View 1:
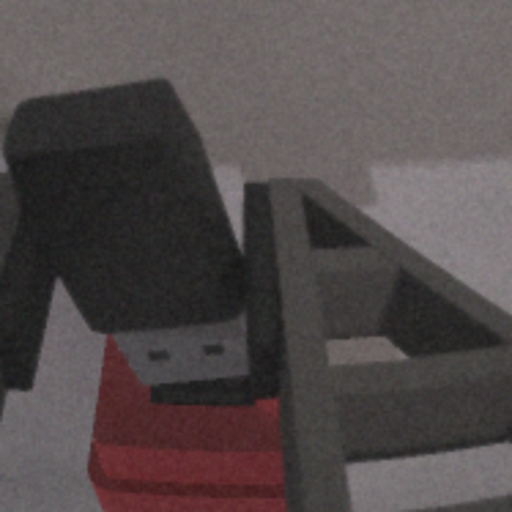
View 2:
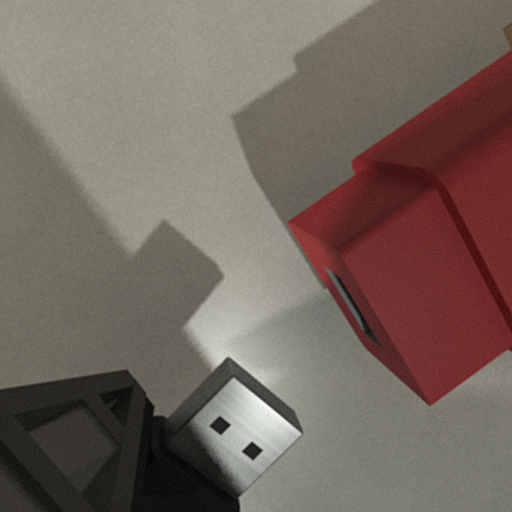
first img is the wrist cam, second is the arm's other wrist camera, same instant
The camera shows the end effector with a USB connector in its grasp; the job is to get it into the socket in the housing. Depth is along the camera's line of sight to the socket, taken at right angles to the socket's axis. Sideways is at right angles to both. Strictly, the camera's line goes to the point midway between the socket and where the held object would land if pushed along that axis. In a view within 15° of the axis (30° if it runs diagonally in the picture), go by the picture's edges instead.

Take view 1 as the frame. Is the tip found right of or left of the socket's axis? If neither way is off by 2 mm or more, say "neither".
neither

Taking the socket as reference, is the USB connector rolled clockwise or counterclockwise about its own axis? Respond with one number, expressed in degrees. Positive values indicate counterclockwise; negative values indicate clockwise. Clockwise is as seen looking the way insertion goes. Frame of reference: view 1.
2

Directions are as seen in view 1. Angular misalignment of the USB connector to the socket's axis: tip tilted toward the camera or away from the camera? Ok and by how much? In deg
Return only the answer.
6° toward

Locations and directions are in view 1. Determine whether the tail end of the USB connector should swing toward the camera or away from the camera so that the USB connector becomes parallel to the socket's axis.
Toward

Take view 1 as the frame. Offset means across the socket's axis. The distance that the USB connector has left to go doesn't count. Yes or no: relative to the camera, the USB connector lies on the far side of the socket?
No

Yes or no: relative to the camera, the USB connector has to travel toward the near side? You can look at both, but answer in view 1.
No

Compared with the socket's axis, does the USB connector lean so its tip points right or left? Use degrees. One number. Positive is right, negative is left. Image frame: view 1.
14

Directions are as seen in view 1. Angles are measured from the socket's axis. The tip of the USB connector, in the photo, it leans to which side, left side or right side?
right
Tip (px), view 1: (201, 363)
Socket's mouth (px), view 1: (203, 388)
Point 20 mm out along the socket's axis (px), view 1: (203, 308)
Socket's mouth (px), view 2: (352, 307)
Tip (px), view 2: (265, 393)
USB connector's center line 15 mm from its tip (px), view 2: (182, 477)
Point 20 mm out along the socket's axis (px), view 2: (227, 395)
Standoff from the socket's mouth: 15.5 mm
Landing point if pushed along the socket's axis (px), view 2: (369, 319)
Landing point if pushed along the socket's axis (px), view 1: (201, 419)

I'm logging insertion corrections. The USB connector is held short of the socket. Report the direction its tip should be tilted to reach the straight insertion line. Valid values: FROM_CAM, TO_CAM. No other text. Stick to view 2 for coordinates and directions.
FROM_CAM
